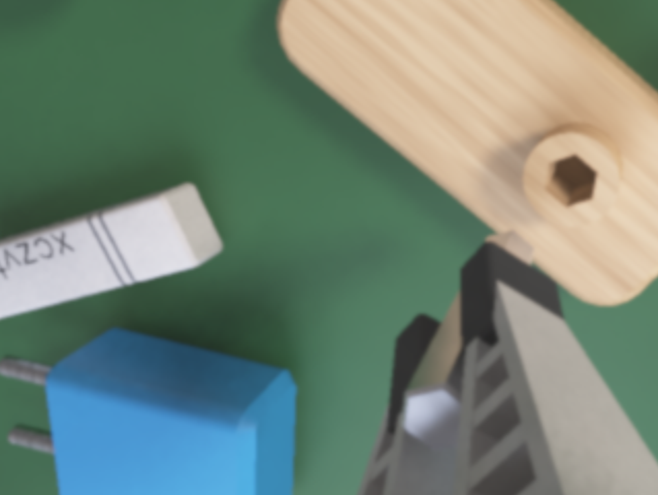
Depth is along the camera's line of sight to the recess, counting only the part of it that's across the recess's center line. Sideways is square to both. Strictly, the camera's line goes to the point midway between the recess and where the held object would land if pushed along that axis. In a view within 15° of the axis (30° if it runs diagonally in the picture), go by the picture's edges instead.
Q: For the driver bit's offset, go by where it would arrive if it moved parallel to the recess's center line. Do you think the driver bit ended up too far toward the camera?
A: No
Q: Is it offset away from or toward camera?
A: Away
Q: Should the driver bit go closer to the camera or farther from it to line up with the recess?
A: Closer
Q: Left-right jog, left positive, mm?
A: -3 mm
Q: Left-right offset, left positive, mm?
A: 3 mm
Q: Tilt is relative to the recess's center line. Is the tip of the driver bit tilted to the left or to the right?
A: The tip is tilted to the left.
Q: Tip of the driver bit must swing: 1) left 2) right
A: 2
